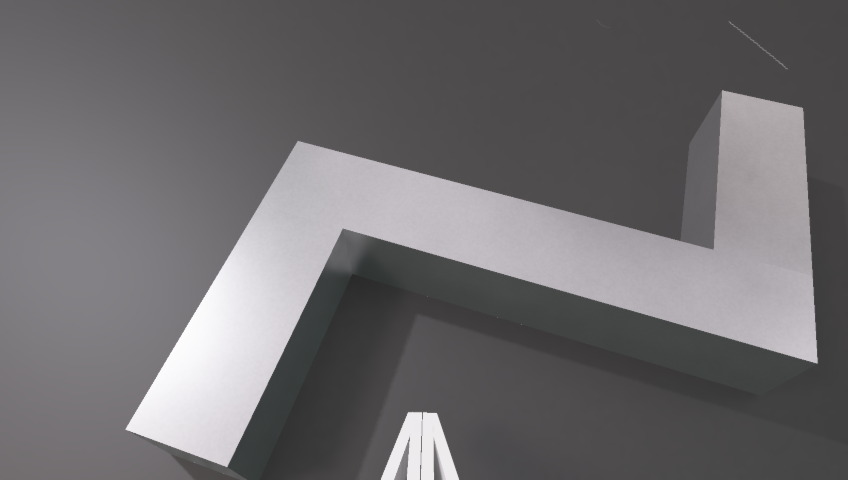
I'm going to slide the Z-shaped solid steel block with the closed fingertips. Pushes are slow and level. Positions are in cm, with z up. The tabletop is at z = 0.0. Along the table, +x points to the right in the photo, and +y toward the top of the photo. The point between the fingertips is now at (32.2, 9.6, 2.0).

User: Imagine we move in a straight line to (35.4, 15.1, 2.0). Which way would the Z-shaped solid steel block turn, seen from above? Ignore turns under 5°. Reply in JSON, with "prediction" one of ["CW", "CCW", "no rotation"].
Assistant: {"prediction": "no rotation"}

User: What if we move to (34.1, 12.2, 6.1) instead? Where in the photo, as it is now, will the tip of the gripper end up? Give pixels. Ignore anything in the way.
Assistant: (527, 218)

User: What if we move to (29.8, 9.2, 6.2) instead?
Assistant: (262, 385)

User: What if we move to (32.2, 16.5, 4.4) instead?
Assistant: (423, 115)

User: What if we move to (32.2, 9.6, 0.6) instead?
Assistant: (421, 441)
